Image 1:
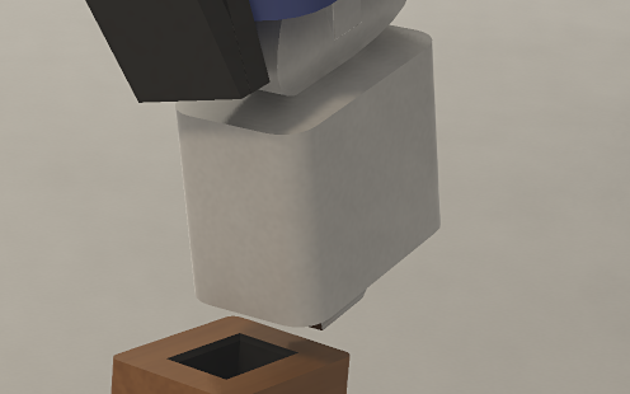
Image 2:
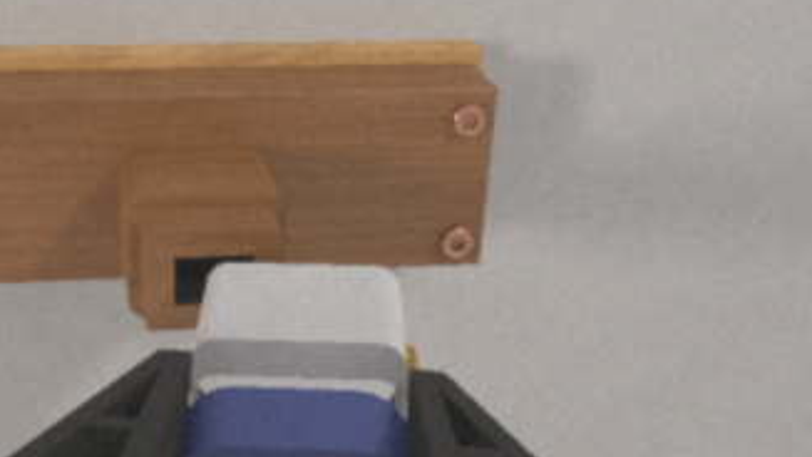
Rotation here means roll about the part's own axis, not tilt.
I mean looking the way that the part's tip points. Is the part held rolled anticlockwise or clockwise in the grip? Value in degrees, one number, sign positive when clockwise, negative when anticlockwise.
-3
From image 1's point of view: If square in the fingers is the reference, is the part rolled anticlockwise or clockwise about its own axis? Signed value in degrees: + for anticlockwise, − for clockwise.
3
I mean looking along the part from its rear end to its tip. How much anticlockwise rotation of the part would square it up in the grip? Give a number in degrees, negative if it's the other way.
-3
